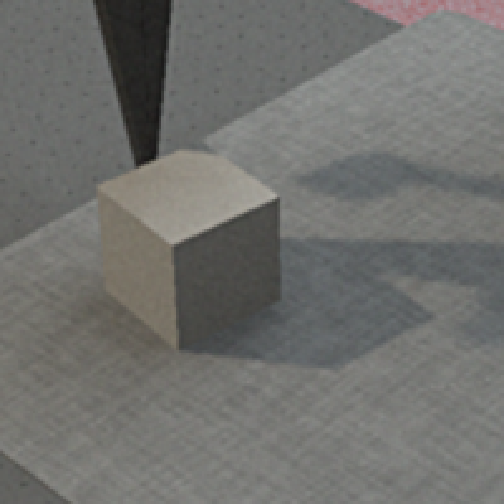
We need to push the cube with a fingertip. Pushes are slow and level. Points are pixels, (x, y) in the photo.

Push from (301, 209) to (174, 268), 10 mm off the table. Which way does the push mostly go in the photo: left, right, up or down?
left

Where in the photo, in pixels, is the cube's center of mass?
(190, 244)

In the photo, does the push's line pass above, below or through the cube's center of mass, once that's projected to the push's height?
Above it

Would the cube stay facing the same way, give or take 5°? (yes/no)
no
